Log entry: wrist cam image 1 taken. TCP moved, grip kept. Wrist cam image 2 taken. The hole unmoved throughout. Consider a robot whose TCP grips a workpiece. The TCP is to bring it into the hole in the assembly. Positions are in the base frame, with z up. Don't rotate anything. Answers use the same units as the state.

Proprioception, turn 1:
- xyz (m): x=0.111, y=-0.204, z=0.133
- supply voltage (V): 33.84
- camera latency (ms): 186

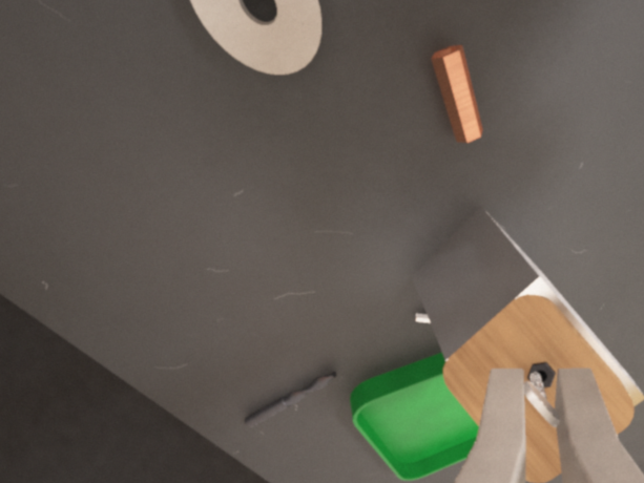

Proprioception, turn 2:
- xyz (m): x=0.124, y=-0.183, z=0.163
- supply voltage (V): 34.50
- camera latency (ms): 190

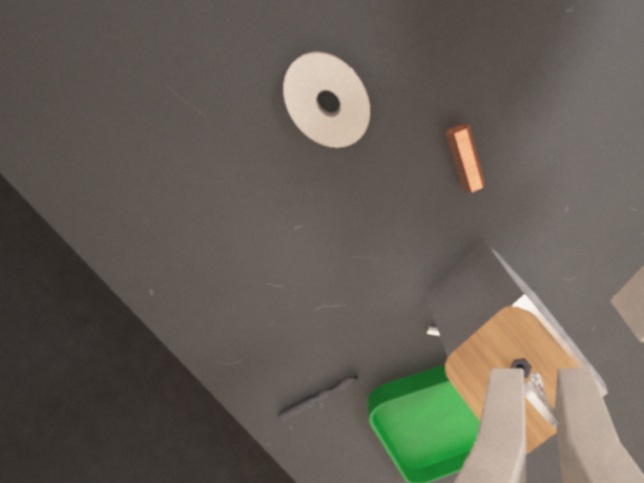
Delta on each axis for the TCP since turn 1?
x=0.013, y=0.021, z=0.030
